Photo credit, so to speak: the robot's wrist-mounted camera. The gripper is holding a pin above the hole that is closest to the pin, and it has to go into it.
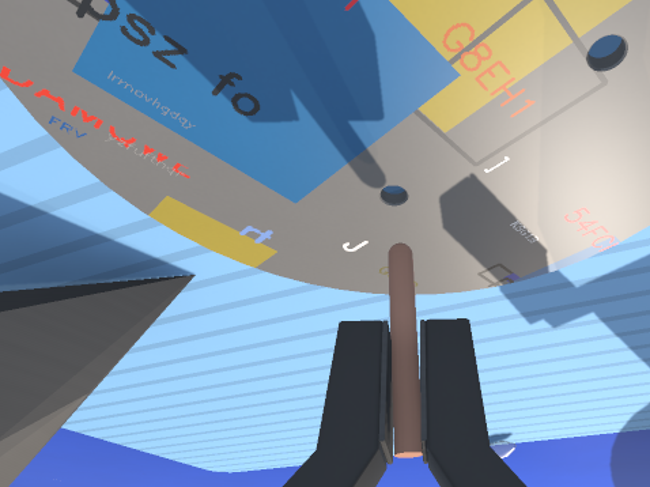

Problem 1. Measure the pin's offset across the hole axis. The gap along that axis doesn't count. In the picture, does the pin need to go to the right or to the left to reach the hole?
It needs to go to the left.

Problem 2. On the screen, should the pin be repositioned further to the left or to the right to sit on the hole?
It should be repositioned further to the left.

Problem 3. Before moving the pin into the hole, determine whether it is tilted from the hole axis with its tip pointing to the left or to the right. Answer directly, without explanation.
left

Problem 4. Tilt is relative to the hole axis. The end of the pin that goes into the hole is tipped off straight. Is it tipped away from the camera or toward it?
toward

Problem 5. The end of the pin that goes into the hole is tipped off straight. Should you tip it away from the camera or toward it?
away

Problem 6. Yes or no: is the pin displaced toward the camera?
No

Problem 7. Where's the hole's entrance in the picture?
(393, 195)

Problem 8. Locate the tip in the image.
(399, 245)

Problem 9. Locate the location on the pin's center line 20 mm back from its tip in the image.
(403, 334)

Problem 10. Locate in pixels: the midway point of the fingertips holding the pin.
(406, 339)

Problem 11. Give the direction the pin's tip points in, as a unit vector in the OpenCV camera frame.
[-0.06, -0.90, 0.44]

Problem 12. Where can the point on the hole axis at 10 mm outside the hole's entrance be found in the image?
(392, 234)

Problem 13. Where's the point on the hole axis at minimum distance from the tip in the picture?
(392, 227)

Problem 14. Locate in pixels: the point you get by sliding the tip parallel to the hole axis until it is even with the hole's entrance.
(400, 214)
